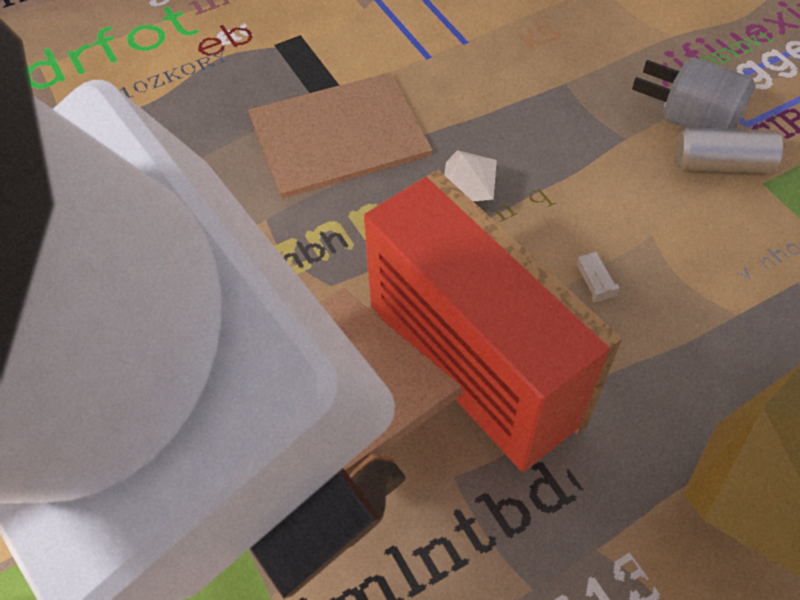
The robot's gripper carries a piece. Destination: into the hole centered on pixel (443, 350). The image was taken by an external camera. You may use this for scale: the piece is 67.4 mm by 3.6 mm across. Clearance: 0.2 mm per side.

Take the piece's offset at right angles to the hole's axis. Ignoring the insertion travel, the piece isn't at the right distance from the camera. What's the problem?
It's too far from the camera.

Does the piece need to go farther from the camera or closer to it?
Closer to the camera, by 8.7 mm.

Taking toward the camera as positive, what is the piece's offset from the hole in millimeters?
-8.7 mm

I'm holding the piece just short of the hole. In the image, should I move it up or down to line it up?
down
